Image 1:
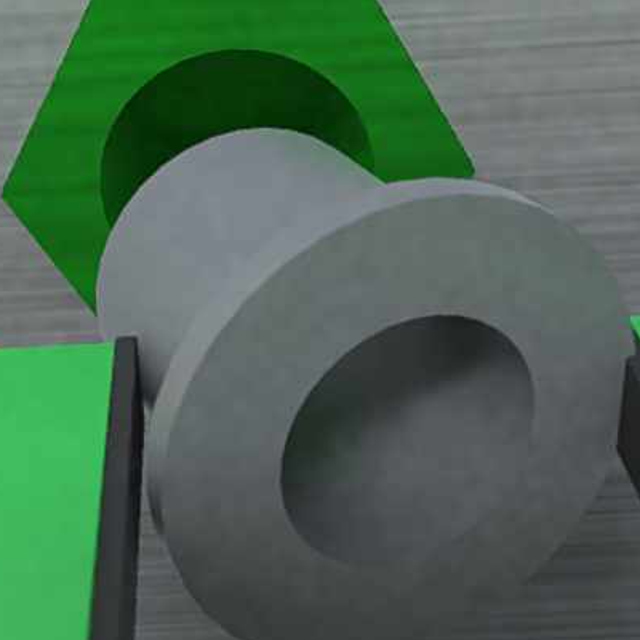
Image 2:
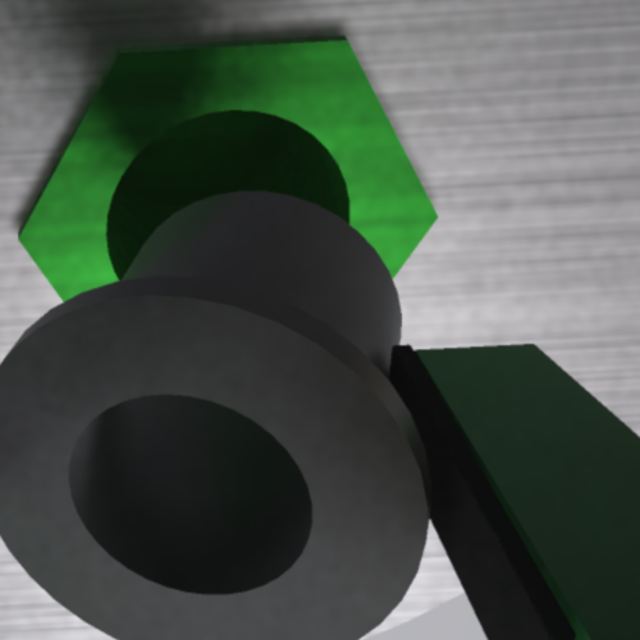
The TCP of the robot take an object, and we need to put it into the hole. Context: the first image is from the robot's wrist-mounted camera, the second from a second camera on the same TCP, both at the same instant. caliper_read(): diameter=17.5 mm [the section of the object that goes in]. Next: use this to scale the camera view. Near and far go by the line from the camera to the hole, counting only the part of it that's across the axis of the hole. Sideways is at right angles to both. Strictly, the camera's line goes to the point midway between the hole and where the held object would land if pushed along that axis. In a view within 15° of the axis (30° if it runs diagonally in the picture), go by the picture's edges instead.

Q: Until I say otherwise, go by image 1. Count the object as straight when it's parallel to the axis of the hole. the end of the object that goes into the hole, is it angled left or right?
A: left
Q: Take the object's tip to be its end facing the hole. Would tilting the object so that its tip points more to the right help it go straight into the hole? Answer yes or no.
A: yes
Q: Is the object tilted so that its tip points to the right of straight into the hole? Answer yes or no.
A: no
